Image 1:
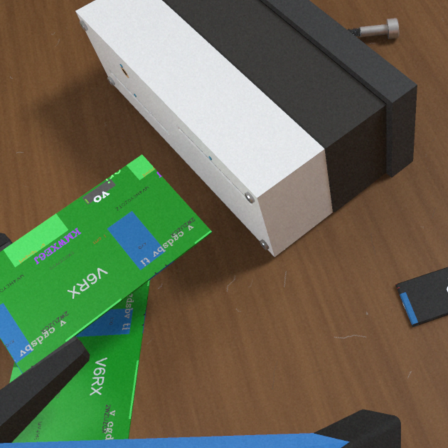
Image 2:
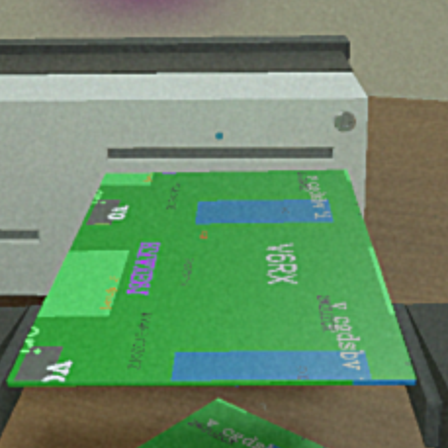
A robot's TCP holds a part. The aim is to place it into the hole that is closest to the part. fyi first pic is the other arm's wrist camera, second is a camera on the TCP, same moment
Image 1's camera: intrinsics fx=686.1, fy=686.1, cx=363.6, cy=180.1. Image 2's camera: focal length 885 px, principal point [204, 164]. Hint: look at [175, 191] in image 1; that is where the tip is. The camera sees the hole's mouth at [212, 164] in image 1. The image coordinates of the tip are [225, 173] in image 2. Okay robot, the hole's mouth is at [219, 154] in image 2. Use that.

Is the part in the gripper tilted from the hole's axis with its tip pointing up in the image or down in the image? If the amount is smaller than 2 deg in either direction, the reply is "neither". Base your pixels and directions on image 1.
neither
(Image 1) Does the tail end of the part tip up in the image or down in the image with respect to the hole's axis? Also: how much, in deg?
Down, 1 deg
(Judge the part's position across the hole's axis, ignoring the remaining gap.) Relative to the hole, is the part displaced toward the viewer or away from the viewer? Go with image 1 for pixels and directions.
Toward the viewer
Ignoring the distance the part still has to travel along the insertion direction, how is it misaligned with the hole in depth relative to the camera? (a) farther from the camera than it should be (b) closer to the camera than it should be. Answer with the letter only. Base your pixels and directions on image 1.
b
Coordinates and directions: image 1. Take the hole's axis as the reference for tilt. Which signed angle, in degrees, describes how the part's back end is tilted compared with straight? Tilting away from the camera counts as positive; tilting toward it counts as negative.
+2°
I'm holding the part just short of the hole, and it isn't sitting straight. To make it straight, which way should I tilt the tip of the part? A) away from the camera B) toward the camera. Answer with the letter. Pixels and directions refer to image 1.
A
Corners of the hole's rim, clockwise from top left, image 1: [177, 125], [250, 201], [251, 204], [178, 129]
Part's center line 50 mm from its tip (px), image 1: [73, 265]
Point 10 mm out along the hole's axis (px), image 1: [194, 176]
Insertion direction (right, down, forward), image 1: [0.74, -0.57, 0.35]
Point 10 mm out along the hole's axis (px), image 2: [218, 165]
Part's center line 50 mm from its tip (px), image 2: [218, 267]
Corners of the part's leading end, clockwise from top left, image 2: [111, 173], [340, 169], [340, 173], [112, 176]
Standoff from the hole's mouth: 2.0 cm
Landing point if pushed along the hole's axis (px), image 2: [227, 149]
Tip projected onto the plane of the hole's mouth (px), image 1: [215, 165]
